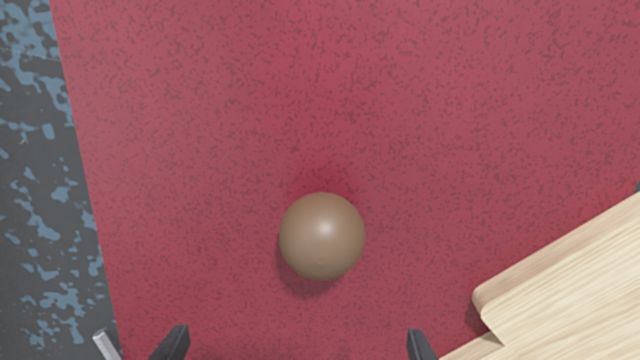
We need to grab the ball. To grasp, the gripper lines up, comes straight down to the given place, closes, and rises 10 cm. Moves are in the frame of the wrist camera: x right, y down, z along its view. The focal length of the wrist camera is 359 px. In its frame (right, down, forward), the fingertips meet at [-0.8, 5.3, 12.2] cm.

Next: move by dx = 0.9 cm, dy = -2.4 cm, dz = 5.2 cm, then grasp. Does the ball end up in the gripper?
Yes
